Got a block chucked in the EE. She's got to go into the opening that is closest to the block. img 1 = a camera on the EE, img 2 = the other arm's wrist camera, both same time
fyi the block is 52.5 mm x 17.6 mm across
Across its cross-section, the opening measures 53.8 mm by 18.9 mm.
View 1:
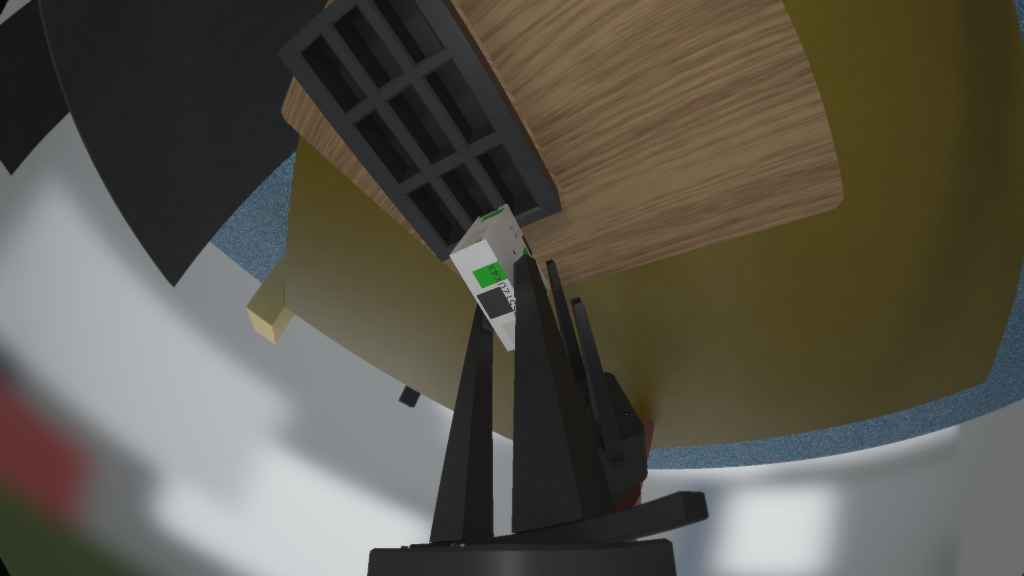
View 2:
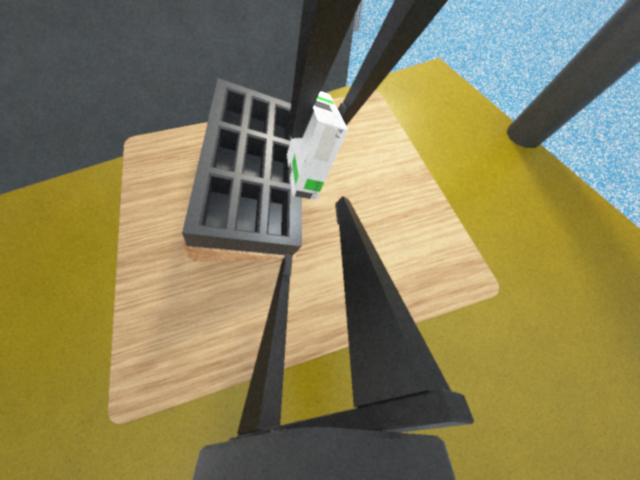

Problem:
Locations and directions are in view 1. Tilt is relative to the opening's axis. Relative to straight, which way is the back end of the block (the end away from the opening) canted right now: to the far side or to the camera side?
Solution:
Camera side
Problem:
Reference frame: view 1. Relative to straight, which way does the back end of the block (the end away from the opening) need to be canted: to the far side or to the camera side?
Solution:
Far side
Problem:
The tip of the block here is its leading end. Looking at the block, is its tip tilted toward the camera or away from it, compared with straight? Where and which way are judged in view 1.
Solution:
away
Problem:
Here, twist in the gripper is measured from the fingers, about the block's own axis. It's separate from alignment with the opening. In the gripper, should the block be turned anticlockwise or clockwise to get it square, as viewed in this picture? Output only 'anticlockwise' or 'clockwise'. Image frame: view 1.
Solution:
anticlockwise
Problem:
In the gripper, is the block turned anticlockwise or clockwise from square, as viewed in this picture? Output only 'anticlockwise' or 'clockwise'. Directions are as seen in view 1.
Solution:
clockwise
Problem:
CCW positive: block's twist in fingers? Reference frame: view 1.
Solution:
-25°
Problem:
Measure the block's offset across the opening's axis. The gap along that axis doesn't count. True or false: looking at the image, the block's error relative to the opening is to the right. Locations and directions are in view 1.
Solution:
True
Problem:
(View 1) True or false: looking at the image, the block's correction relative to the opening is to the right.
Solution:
False
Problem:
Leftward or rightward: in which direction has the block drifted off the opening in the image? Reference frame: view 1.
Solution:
Rightward
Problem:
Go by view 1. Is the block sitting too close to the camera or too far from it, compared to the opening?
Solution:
Too far
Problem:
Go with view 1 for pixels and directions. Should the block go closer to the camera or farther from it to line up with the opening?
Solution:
Closer
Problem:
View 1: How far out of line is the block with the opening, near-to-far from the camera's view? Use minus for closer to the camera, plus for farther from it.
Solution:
+5.8 mm
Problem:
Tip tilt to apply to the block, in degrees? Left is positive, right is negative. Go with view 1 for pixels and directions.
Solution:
+9°
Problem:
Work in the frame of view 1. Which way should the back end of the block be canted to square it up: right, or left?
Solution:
It should be canted right.
